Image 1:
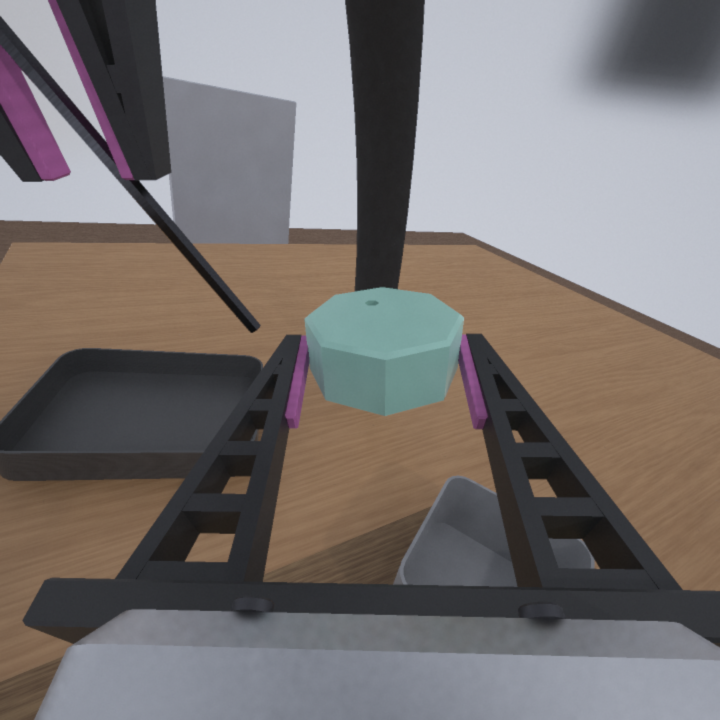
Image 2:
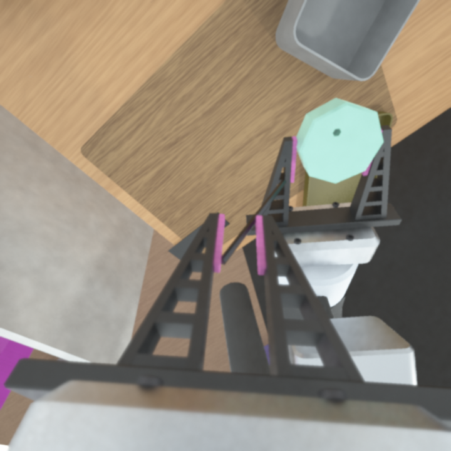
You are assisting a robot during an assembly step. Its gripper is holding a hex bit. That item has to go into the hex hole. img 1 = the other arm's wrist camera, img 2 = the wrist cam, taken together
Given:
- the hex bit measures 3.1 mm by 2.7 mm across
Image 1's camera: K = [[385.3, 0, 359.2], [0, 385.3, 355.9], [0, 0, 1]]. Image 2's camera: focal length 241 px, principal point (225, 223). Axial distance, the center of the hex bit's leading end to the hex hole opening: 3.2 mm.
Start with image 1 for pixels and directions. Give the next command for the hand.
Tilt the hex bit's tail end 29 deg right, pivoting on its leading end. Turn it 5 deg clockwise, as seen from its tail end. Shift the hex bit 28.2 mm right and 17.2 mm farther from the camera. Then slide it straight in.
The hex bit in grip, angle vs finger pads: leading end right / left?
Right
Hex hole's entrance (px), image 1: (371, 303)
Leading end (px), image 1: (255, 329)
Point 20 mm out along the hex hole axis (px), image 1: (371, 225)
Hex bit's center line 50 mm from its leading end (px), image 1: (50, 89)
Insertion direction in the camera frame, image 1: [0.02, 0.86, 0.51]
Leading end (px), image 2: (283, 181)
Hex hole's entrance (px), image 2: (336, 132)
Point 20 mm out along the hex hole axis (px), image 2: (353, 144)
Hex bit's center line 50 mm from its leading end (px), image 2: (238, 240)
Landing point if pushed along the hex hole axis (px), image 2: (283, 179)
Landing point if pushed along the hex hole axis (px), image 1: (257, 341)
